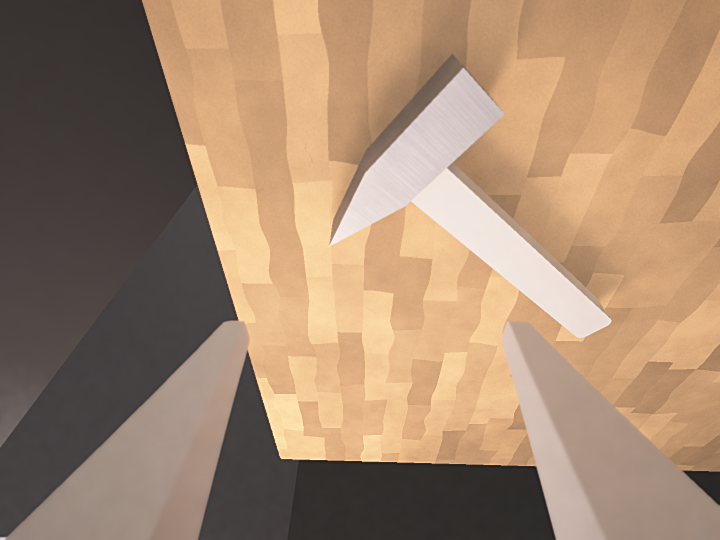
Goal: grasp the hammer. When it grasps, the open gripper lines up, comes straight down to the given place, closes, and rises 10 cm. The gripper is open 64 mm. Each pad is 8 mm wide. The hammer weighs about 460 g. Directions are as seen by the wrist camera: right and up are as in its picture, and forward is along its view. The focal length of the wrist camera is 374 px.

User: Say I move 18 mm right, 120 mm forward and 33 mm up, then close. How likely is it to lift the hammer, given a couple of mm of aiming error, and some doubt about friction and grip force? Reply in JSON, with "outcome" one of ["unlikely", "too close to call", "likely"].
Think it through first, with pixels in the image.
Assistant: Open fingertips: (342, 239) and (454, 238)
Their height above the table: 10 mm
Way in: a finger hits the hammer at (464, 243).
Answer: {"outcome": "unlikely"}

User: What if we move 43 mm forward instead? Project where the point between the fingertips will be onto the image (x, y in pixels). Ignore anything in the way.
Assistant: (369, 310)

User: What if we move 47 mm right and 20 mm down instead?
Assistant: (561, 409)

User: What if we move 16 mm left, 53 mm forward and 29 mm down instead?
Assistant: (327, 382)
